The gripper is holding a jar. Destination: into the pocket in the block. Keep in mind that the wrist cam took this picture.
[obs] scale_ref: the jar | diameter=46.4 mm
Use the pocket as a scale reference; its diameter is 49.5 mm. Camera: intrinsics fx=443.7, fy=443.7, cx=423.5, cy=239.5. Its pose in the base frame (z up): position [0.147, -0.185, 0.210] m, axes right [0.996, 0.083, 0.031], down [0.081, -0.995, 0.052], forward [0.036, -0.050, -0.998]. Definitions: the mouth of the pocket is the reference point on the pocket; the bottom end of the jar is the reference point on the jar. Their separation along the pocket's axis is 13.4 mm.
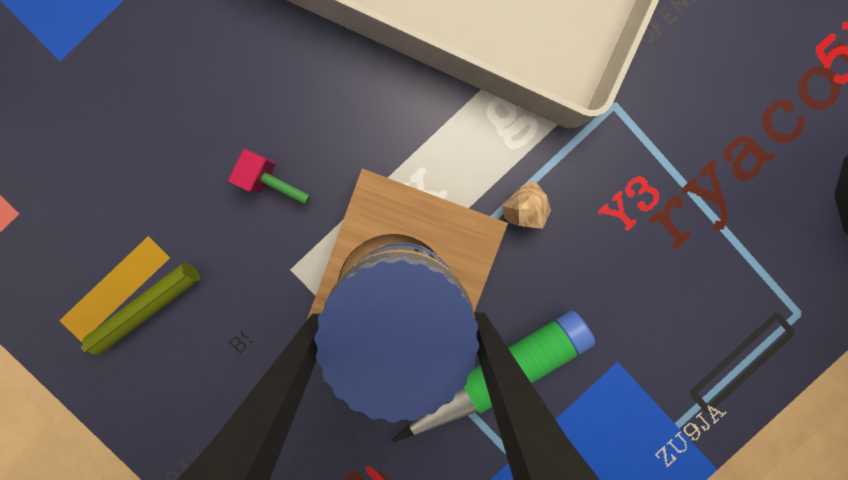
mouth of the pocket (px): x=393, y=290
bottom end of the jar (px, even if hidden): x=401, y=298
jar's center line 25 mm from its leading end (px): x=400, y=311
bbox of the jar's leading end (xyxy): [349, 247, 453, 349]
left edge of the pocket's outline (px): x=336, y=290
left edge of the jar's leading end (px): x=349, y=299
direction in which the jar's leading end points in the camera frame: [-0.03, -0.05, 1.00]
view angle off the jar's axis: 11°
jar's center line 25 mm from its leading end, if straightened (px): x=400, y=311
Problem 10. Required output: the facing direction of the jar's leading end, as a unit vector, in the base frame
[0.00, 0.00, -1.00]
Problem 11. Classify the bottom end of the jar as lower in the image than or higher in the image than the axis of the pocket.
lower
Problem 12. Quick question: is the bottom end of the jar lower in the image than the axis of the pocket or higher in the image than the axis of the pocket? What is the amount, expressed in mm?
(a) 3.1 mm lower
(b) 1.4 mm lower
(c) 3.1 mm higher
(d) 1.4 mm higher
b
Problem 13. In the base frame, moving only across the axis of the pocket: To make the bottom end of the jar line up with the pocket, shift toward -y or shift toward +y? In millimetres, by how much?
1.1 mm +y
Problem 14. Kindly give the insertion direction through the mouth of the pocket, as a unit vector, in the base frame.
[0.00, 0.00, -1.00]
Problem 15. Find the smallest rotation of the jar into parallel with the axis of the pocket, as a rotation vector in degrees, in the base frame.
[0, 0, 0]
